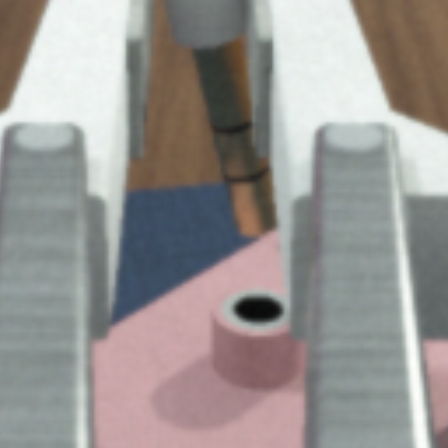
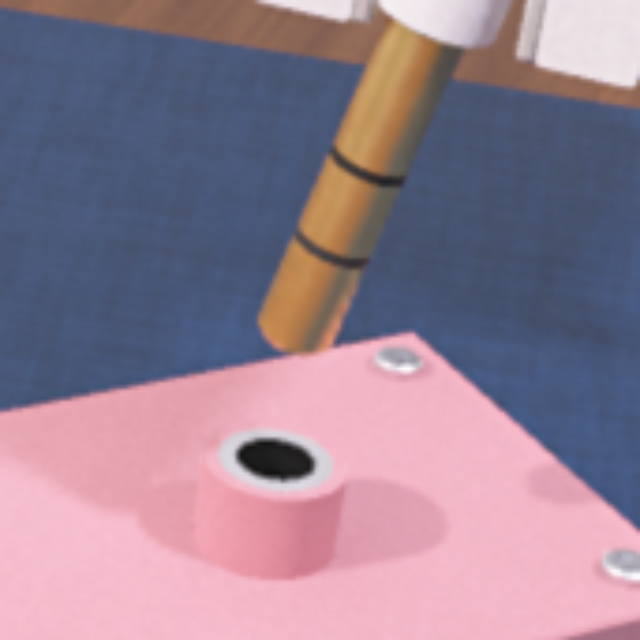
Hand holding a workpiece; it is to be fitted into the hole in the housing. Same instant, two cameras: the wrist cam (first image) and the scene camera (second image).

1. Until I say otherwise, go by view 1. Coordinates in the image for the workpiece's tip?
(260, 226)
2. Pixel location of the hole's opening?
(258, 309)
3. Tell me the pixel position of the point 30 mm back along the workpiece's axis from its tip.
(211, 27)
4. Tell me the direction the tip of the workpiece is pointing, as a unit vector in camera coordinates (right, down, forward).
[0.22, 0.91, 0.36]
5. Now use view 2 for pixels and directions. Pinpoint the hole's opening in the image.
(275, 460)
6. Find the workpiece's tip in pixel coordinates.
(289, 341)
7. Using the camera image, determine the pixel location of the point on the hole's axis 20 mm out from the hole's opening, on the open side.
(309, 248)
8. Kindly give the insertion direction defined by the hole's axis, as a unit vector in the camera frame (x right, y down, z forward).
[-0.09, 0.83, 0.55]
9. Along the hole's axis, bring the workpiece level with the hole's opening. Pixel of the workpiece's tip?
(270, 464)
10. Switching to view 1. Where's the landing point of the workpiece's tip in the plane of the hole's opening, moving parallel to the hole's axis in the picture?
(259, 305)
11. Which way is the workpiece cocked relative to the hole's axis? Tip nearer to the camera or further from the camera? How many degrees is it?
Further, 7°
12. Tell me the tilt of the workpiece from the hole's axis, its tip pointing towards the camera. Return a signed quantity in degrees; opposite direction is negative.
-7
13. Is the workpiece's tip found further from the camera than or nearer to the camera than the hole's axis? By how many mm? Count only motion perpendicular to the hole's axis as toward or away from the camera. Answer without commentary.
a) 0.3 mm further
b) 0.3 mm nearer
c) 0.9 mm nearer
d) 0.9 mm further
d
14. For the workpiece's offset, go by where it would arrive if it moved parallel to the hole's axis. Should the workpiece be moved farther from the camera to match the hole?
No
